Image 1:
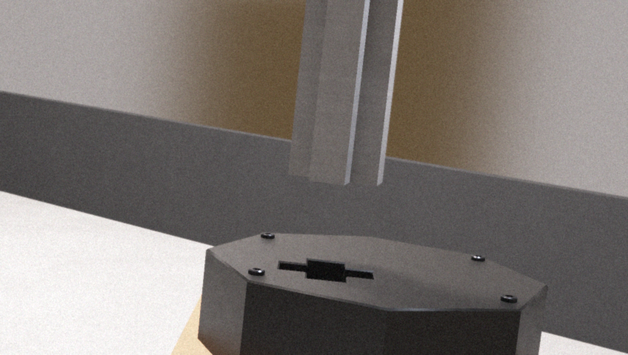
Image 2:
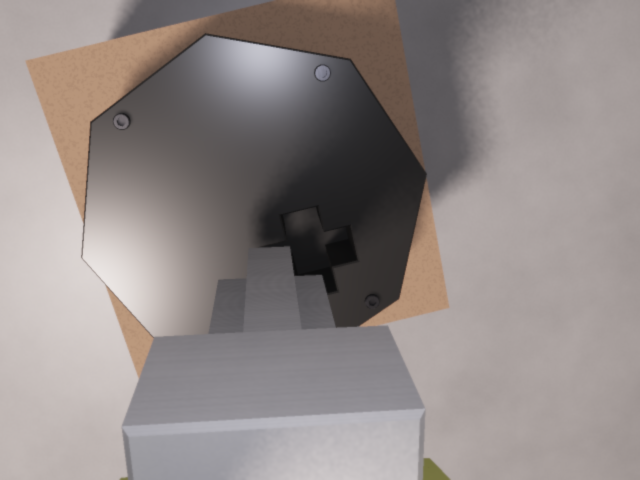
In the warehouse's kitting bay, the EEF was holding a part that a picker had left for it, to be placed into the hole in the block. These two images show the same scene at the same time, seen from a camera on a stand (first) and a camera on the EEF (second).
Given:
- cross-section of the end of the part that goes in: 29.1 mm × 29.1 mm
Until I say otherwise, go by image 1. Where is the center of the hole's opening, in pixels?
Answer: (326, 270)

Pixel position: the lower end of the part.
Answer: (335, 178)

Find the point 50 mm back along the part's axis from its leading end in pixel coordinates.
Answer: (352, 23)

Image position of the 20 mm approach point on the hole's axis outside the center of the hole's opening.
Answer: (333, 207)

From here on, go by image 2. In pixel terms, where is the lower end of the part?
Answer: (271, 296)

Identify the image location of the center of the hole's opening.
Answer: (309, 254)

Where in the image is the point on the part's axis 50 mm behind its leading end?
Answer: (274, 385)

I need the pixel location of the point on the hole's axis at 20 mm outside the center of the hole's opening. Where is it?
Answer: (314, 275)

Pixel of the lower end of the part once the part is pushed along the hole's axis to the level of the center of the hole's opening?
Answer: (269, 264)

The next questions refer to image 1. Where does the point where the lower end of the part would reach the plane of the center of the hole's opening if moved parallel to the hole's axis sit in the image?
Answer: (326, 261)

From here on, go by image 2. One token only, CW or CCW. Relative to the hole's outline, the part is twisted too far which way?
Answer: CW

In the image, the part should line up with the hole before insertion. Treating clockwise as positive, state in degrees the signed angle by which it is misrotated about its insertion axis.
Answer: +12°

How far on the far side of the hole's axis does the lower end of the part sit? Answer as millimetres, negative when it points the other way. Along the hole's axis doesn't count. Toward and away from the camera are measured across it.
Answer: 2

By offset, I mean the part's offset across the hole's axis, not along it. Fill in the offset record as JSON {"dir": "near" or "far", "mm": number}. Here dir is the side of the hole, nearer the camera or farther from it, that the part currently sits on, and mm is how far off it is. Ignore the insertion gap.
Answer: {"dir": "far", "mm": 2}

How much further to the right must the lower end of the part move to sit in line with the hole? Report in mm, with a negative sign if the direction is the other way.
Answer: 13
